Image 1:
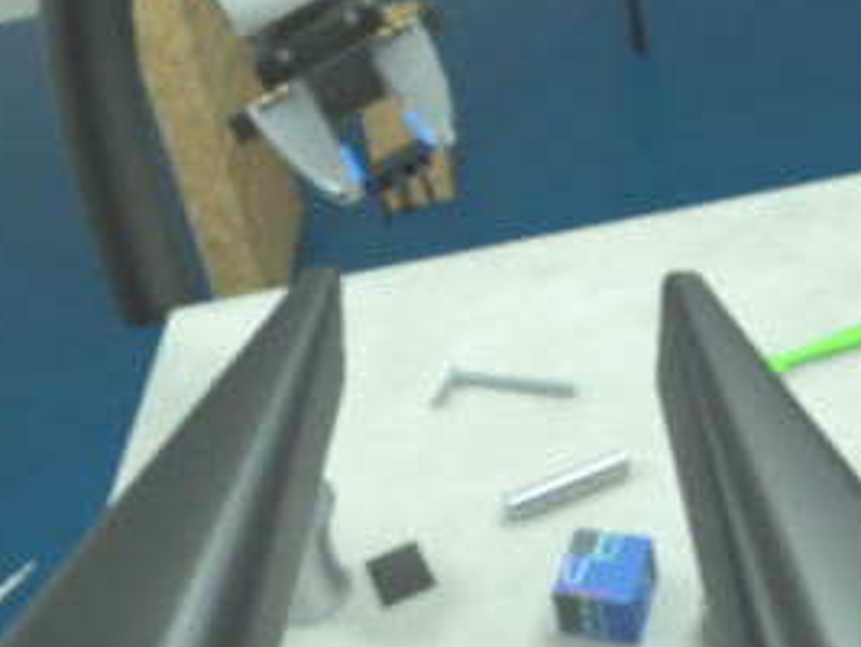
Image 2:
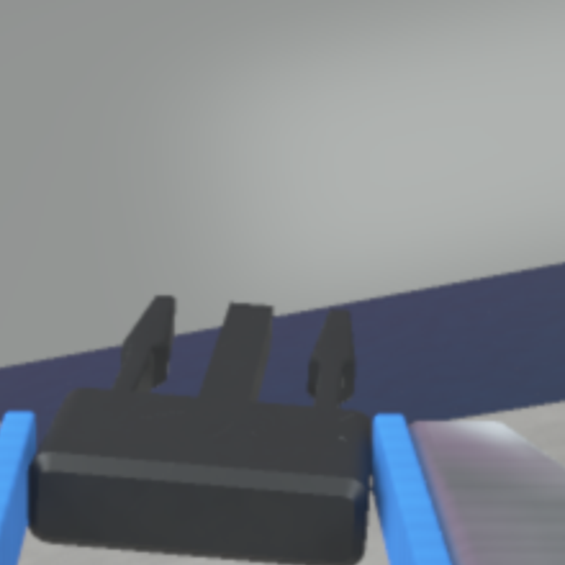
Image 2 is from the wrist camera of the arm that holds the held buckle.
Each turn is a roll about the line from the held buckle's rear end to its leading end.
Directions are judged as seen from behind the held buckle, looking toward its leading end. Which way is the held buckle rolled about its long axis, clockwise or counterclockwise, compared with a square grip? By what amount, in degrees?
clockwise, 2°
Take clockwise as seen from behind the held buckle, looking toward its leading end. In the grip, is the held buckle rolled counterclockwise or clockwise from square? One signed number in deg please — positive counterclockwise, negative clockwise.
-2
